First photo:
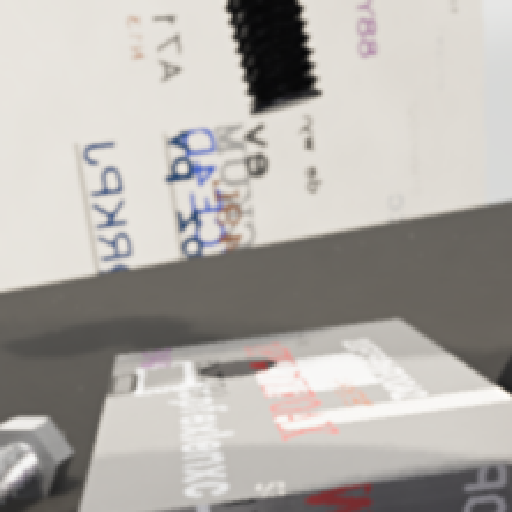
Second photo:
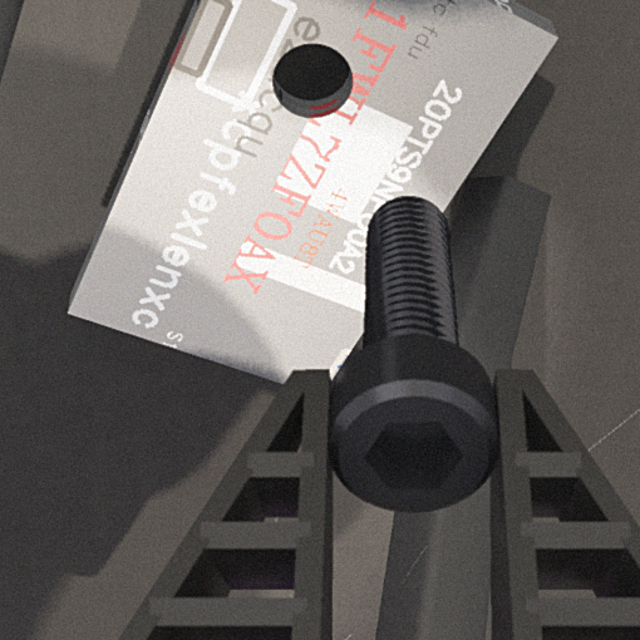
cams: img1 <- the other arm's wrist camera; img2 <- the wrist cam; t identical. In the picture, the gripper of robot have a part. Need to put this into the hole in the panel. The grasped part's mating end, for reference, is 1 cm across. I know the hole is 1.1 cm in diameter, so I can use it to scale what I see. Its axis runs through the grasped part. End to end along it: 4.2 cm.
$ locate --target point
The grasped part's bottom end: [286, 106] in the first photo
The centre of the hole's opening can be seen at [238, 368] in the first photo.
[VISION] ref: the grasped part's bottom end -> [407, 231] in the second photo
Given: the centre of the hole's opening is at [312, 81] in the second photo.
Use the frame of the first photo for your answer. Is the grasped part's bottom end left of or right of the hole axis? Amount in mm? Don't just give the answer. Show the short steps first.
Tip at [286, 106], hole at [238, 368]
Gap along the axis ≈ 31.6 mm
Pushed straight in, it lands at [307, 355]
Its miss has a component of 70.8 px right
Scale that way ≈ 7.27 px/mm
Offset = 70.8 / 7.27 = 9.7 mm
=> 9.7 mm right
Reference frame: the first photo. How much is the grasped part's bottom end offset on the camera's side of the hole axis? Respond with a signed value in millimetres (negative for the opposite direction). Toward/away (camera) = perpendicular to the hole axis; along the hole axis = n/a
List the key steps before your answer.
The first photo: tip at [286, 106], hole at [238, 368]
The second photo: tip at [407, 231], hole at [312, 81]
Let g be the gap along the axis, d the offset away from the first photo's camera, and s the offset to the right in the first photo
s ≈ 9.7 mm
In the first photo it looks 31.4 mm out along the axis: 0.98 g + 0.21 d - 0.01 s = 31.4
In the second photo it looks 17.6 mm out along the axis: 0.47 g - 0.72 d + 0.51 s = 17.6
Solving: g = 31.5 mm, d = 3.0 mm
=> -3.0
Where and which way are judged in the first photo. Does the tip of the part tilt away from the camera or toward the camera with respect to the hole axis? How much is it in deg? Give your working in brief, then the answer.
If it were straight, the part would be seen about 92° from end-on
It's seen about 95° from end-on
Its rear end leans 95 - 92 = 3° away from the camera, so its tip points toward the camera
=> 3° toward
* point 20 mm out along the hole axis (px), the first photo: [220, 214]
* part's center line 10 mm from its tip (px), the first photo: [267, 19]
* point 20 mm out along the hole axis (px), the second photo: [319, 161]
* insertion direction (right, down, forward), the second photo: [-0.09, -0.72, 0.69]
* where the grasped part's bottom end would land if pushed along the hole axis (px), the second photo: [384, 98]
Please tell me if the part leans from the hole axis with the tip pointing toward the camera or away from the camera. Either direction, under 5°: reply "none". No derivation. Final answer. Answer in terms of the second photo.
away
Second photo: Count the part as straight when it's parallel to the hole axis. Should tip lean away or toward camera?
toward
